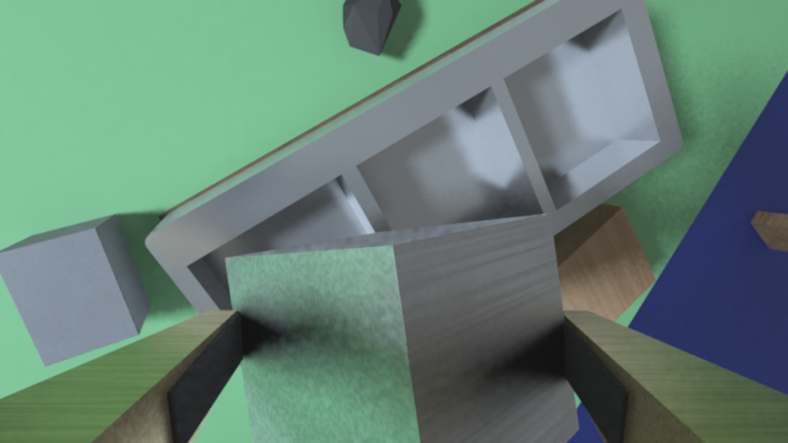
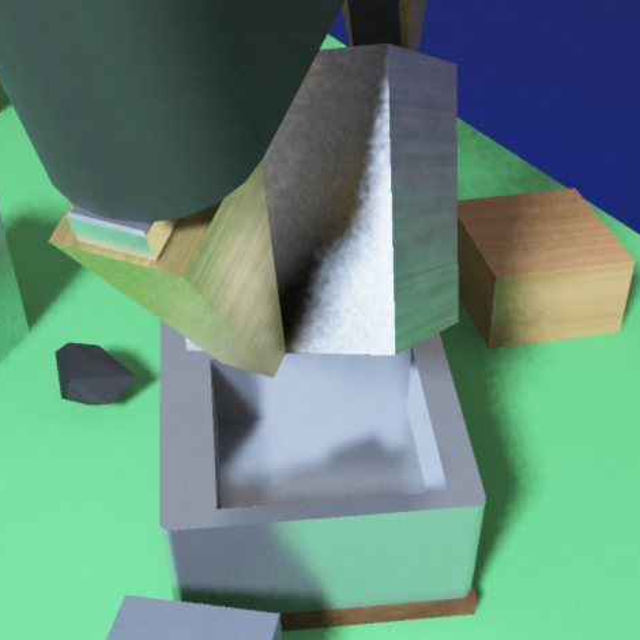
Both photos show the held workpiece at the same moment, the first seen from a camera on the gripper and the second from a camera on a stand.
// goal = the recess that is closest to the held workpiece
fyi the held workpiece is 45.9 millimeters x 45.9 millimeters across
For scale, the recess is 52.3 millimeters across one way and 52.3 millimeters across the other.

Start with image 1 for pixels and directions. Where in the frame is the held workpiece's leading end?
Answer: [323, 330]

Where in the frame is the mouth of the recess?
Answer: [312, 287]

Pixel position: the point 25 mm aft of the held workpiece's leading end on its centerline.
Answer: [388, 339]

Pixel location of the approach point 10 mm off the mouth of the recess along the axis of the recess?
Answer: [316, 298]

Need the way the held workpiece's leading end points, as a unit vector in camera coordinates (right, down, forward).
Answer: [-0.69, 0.08, 0.72]

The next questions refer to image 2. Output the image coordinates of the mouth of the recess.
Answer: [321, 421]

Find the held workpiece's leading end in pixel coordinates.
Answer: [329, 335]

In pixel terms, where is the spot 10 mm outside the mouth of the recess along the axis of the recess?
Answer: [321, 389]

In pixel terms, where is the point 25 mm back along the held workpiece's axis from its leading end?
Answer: [324, 217]

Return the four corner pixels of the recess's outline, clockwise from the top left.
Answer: [210, 359], [411, 345], [448, 491], [216, 509]

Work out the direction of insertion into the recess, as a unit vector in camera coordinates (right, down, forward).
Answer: [-0.01, 0.66, 0.75]

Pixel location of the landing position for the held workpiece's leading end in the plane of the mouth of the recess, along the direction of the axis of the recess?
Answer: [329, 426]

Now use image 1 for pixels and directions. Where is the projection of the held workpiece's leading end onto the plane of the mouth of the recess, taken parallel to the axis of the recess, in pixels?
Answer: [309, 294]

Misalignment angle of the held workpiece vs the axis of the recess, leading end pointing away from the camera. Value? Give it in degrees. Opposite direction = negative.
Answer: 5.4

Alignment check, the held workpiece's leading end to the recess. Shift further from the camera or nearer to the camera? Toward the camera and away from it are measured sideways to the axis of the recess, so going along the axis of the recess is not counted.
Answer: nearer

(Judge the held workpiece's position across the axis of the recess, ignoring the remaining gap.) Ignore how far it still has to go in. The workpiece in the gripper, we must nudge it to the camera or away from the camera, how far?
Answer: To the camera, 2.1 mm.

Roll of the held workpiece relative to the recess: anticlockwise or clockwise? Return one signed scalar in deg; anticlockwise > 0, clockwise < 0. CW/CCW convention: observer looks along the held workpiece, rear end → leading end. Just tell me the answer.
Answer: -27.3

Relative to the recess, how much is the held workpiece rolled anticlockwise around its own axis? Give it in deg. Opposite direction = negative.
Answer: -27.3

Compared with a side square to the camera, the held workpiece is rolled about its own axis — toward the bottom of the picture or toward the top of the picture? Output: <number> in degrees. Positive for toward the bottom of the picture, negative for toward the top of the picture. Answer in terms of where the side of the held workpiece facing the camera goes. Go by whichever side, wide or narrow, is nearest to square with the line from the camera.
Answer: 22.4

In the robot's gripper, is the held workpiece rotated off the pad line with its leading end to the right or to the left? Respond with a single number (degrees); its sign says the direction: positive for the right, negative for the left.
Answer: -43.9

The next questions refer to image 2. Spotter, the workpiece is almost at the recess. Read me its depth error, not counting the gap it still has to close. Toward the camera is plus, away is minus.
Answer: +1.7 mm

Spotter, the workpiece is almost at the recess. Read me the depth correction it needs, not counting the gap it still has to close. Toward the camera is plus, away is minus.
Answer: -1.7 mm
